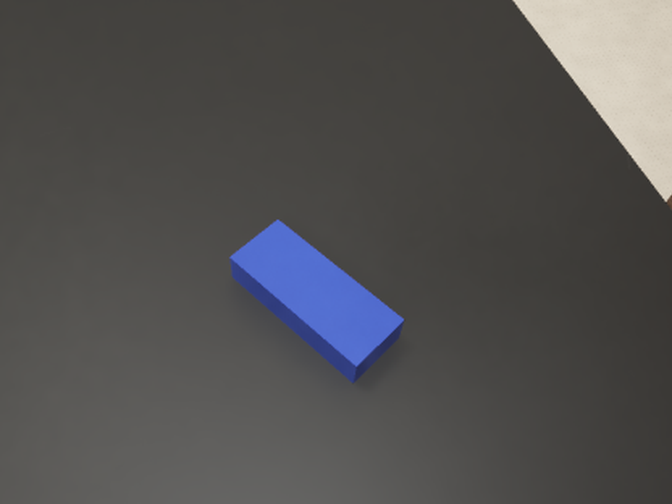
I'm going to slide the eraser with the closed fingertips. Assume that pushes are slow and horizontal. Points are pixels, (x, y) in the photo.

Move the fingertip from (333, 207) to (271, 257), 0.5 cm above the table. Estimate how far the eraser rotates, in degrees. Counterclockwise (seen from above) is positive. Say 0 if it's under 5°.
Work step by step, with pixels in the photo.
In the photo, it goes mostly left.
The center of mass is at (313, 297).
The push's line passes above the center of mass.
Pushing left, above the center of mass, turns it counterclockwise.
Answer: 22
